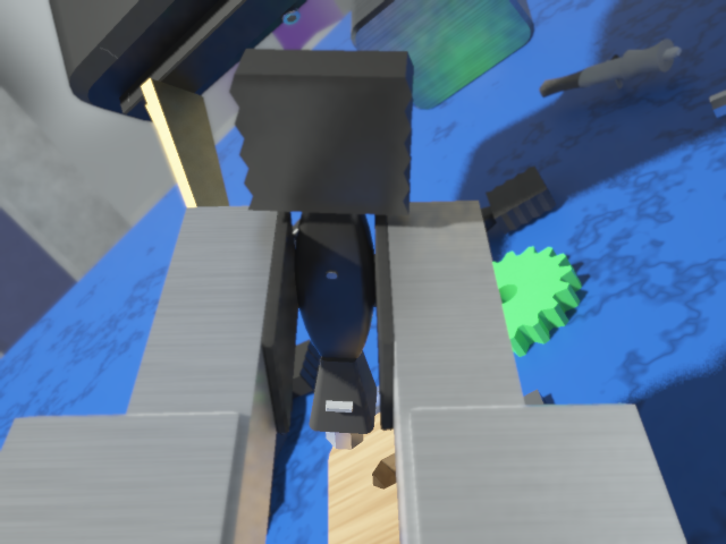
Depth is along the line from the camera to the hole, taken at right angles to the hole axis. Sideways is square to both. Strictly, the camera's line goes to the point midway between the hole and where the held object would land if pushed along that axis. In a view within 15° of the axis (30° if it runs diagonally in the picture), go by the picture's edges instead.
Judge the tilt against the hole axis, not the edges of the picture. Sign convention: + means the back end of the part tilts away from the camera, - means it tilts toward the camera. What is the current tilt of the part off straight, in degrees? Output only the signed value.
-27

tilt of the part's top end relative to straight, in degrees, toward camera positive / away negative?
+27°

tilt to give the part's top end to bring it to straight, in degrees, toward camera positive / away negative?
-27°

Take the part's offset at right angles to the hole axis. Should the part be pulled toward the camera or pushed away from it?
pushed

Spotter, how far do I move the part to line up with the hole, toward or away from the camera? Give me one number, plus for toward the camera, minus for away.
-1.5 mm

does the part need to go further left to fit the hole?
no

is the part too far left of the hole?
yes

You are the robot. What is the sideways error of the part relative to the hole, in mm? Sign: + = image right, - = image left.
-1.5 mm

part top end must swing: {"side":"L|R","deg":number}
{"side":"L","deg":22}

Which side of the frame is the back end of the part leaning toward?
Right

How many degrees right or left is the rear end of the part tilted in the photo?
22° right.
